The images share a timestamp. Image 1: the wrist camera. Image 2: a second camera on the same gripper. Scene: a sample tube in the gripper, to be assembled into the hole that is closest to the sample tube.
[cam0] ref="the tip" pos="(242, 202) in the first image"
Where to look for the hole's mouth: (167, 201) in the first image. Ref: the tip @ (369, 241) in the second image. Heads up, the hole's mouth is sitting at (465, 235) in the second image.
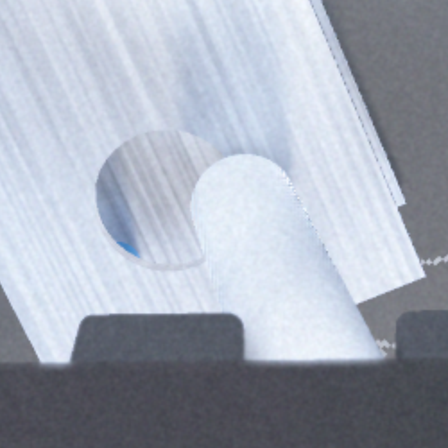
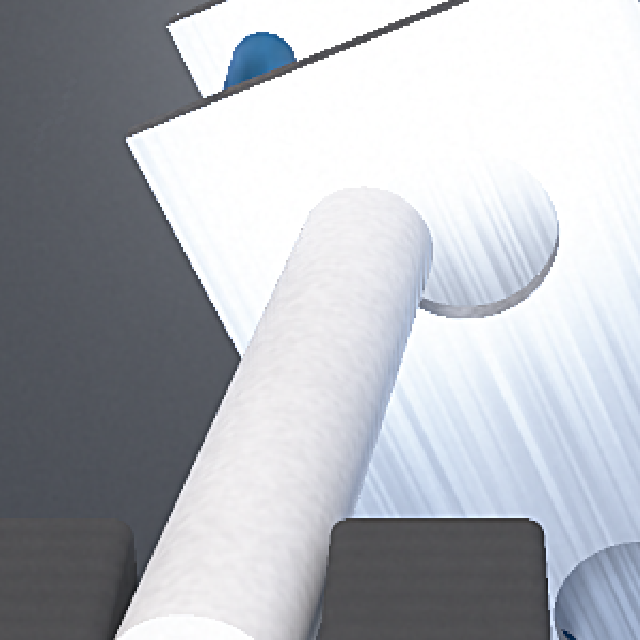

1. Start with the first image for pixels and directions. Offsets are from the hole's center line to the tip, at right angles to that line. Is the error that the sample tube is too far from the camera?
No

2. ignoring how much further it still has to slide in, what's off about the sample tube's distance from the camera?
it's too close

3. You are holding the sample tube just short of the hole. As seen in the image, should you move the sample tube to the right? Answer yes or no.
No

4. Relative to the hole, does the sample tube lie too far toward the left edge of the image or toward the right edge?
It lies too far toward the right edge.

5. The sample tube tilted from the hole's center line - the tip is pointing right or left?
left

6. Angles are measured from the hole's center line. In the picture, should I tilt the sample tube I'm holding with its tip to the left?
No

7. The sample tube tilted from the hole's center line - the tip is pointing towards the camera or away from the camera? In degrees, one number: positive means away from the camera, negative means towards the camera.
1.0
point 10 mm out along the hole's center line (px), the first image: (161, 237)
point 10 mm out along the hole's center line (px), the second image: (465, 304)
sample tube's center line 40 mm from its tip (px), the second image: (236, 587)
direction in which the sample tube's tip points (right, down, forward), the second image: [0.13, -0.45, 0.88]
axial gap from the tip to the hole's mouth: 1 mm
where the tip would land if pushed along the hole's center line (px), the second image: (369, 236)
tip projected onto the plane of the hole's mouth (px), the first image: (242, 199)

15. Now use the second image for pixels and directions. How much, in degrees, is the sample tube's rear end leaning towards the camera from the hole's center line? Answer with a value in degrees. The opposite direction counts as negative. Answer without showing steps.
-0.5

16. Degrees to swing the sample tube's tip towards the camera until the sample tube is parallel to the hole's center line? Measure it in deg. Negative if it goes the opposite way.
-0.5
